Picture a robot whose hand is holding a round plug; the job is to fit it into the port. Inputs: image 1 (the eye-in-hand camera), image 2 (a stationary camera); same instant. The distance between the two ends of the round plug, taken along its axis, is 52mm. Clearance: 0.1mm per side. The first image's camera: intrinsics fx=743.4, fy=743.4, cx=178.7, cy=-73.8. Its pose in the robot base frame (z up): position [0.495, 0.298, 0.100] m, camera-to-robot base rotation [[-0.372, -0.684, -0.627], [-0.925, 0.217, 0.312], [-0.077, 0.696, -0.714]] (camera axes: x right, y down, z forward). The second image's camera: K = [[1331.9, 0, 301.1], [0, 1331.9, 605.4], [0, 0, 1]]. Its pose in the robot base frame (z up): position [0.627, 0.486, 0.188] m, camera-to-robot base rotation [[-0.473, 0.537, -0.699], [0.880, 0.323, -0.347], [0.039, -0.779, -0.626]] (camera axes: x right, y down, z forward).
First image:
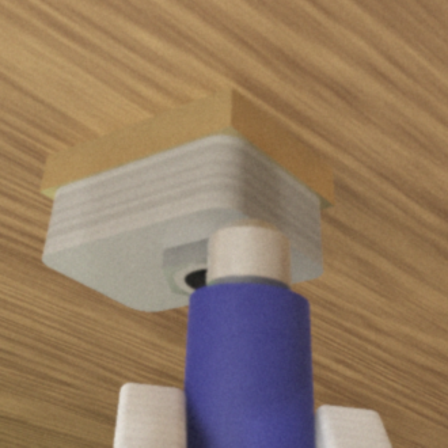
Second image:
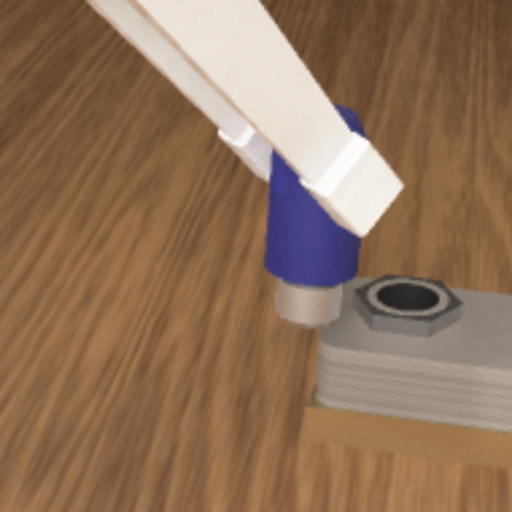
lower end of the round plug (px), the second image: (306, 319)
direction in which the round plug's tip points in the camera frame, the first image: [0.07, -0.74, 0.67]
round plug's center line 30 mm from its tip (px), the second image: (316, 203)
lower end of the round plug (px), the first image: (249, 229)
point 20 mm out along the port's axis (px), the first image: (216, 377)
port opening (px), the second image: (407, 297)
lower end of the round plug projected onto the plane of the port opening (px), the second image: (306, 321)
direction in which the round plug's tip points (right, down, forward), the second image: [-0.08, 0.80, 0.59]
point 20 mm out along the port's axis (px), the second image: (414, 224)
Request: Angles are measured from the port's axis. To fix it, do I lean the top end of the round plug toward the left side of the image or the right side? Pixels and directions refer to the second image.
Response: Left side
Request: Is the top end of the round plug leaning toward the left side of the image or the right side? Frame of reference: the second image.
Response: Right side
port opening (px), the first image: (219, 282)
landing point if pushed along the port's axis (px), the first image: (249, 227)
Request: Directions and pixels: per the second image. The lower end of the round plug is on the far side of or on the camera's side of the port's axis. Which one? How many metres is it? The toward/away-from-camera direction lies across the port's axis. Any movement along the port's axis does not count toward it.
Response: camera's side, 0.0176 m
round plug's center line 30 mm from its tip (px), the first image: (248, 398)
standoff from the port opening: 0.0005 m
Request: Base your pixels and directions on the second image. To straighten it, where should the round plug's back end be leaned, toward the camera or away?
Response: It should be leaned toward the camera.
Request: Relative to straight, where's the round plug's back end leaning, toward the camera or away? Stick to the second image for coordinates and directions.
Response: It's leaning away from the camera.
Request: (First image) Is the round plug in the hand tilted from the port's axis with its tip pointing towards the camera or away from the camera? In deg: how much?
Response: towards, 3°
